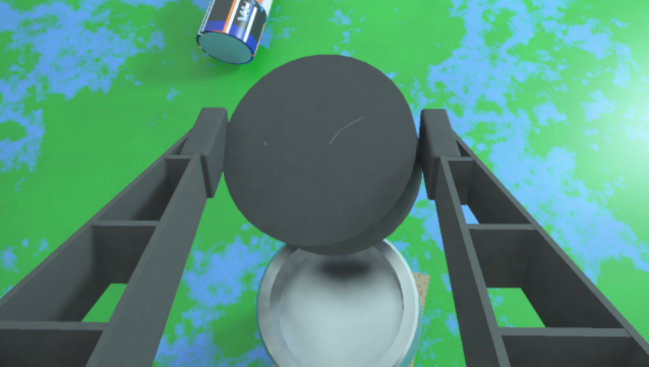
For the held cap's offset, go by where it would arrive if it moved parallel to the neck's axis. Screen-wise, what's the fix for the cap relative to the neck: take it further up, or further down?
Take it further down on the screen.
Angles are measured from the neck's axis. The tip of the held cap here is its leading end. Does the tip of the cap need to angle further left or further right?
Further left
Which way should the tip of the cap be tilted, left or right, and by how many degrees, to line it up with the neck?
Left, 7 degrees
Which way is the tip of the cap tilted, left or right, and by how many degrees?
Right, 7 degrees
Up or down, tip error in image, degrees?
Up 6°
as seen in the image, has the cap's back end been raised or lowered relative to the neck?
it's been lowered.
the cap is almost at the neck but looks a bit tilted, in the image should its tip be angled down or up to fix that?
its tip should be angled down.
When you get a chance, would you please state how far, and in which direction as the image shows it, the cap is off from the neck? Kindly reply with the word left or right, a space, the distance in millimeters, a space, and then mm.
right 0.7 mm
